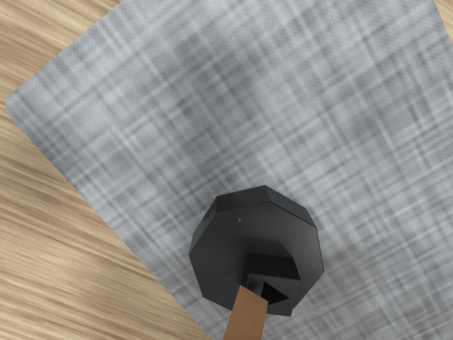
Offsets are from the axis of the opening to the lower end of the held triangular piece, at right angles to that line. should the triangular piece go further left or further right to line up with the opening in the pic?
further right

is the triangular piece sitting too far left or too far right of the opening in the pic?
too far left

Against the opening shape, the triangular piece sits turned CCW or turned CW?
CCW

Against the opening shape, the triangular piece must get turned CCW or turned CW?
CW

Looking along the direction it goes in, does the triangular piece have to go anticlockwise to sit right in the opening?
No

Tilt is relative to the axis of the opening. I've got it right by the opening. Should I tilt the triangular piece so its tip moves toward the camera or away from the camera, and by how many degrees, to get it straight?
Tip toward the camera, 4°

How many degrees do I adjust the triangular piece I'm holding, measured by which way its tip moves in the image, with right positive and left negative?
-14°

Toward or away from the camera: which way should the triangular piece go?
Away from the camera

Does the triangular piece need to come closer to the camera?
No.
